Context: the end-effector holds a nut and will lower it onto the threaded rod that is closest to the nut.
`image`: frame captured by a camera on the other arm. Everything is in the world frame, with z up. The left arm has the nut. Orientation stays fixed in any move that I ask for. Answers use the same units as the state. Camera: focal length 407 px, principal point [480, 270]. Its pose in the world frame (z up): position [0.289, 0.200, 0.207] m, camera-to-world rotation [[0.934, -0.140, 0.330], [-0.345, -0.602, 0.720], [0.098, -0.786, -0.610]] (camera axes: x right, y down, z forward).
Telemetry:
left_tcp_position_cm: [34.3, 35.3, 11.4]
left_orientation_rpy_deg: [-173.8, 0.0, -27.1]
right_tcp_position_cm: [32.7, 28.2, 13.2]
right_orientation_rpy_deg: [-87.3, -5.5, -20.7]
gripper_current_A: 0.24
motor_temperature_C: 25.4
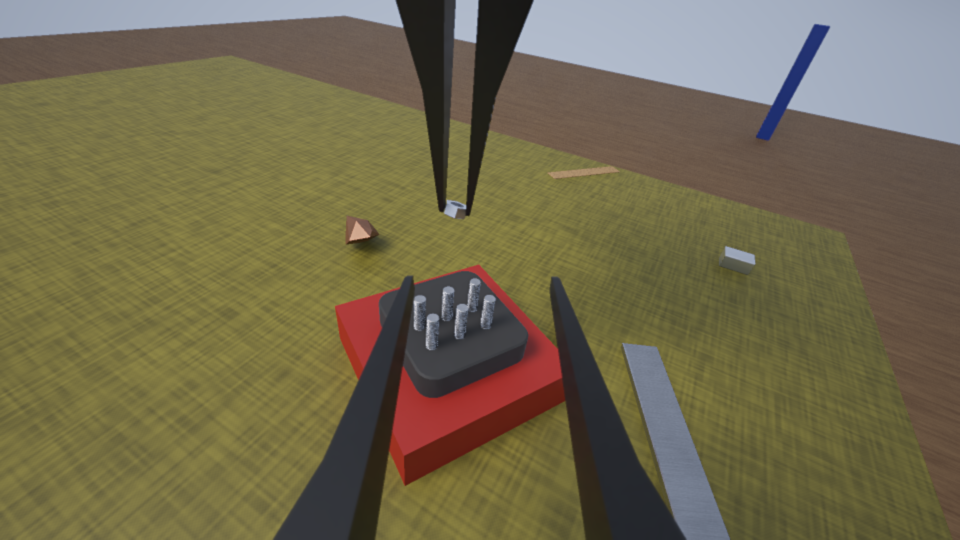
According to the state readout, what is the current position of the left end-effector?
[34.3, 35.3, 11.4]
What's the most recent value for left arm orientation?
[-173.8, 0.0, -27.1]
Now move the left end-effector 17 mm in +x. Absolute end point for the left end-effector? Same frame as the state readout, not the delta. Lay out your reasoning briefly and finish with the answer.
Now at [34.3, 35.3, 11.4]
Move by [1.7, 0.0, 0.0]
x: 34.3 + 1.7 = 36.0
y: 35.3 + 0.0 = 35.3
z: 11.4 + 0.0 = 11.4
Answer: [36.0, 35.3, 11.4]
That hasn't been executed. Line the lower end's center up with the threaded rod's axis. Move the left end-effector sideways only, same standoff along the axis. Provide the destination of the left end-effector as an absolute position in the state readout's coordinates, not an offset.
[34.2, 35.2, 11.4]
